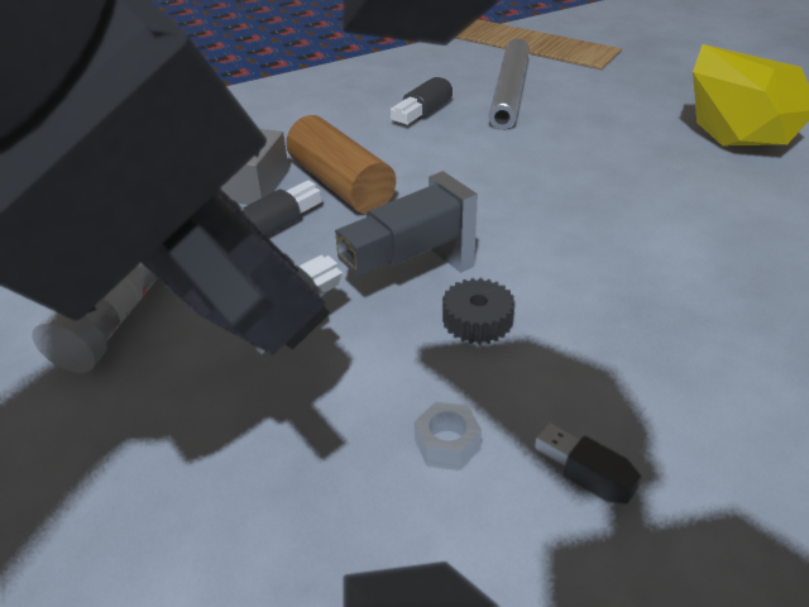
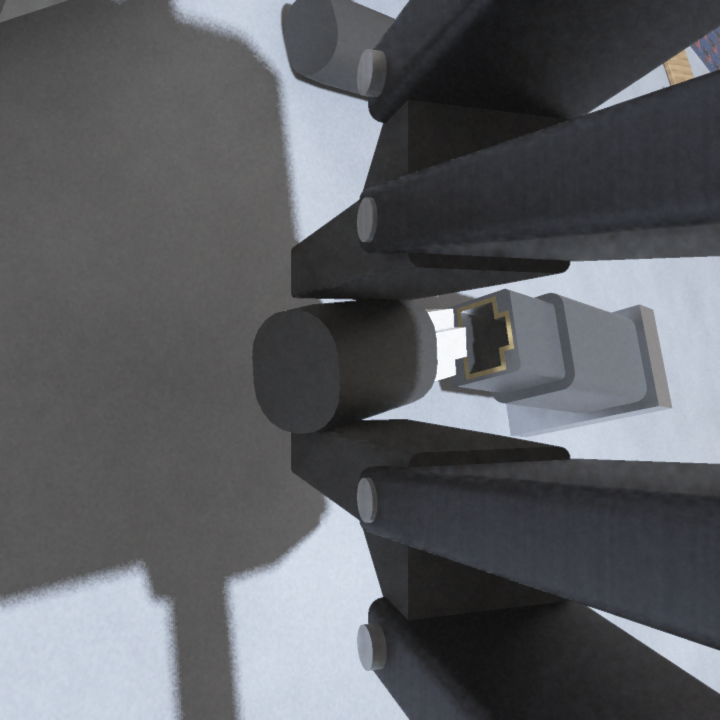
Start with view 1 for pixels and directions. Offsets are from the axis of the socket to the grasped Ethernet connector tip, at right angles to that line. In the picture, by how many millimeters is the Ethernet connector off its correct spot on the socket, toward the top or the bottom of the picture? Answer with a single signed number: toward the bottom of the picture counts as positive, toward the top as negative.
+3.4 mm
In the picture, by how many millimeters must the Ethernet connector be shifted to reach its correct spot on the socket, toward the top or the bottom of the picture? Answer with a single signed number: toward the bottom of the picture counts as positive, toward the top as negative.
-3.4 mm
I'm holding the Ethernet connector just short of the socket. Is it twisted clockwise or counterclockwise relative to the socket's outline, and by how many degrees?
Clockwise, 14 degrees.
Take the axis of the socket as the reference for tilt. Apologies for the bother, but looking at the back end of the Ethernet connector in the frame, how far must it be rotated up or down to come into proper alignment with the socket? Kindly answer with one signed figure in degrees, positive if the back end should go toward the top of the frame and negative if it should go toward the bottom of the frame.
+4°
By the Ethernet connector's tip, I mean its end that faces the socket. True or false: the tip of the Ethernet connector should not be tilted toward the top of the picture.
True
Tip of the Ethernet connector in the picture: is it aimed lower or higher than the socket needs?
higher
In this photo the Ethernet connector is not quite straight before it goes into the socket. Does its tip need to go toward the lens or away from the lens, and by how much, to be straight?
Toward the lens, 17°
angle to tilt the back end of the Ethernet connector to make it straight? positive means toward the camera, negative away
-17°
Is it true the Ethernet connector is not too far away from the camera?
No
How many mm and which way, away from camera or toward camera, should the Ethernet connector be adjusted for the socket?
1.9 mm toward the camera.
